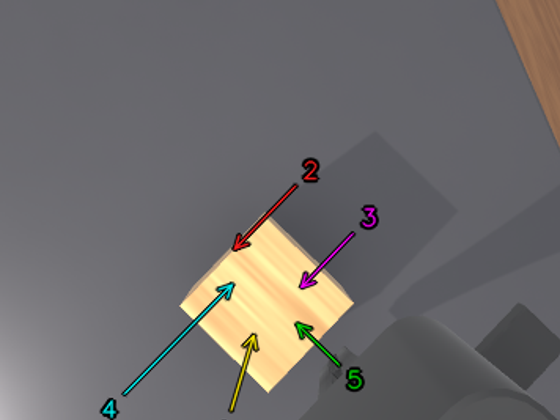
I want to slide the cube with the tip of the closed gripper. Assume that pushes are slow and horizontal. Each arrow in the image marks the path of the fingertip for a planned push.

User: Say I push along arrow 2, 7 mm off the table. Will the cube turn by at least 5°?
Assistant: Yes
